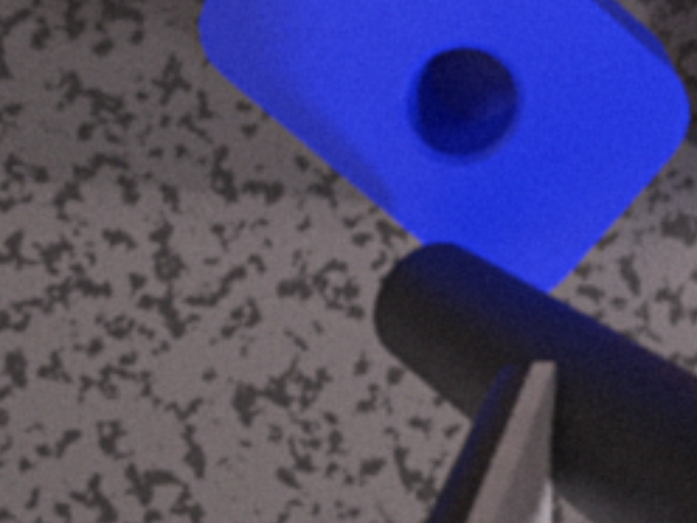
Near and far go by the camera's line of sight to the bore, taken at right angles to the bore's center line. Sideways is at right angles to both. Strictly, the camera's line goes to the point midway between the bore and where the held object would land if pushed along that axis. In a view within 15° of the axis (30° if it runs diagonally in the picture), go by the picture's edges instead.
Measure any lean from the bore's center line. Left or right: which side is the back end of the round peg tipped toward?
Right

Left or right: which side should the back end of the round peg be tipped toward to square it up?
Left

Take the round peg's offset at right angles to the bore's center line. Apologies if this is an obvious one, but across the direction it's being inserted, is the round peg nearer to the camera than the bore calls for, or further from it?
further

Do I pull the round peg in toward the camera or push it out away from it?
Pull it in toward the camera, 21.7 mm.

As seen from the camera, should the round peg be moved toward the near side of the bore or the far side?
near

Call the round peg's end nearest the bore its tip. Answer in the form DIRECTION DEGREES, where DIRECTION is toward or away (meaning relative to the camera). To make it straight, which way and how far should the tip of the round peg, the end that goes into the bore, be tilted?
toward 15

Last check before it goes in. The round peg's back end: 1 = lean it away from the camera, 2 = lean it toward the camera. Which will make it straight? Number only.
1
